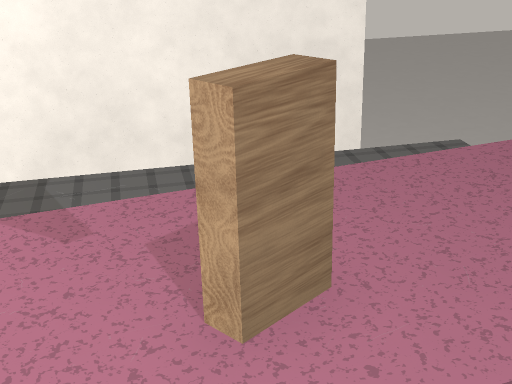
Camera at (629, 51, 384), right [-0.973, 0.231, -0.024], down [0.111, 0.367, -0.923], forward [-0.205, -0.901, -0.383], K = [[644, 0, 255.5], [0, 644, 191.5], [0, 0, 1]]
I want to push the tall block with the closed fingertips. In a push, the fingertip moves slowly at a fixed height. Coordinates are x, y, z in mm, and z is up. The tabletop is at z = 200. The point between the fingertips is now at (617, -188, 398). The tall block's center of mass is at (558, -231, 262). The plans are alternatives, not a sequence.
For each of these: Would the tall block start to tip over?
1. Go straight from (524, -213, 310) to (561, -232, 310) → Yes.
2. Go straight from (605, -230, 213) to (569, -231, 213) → No.
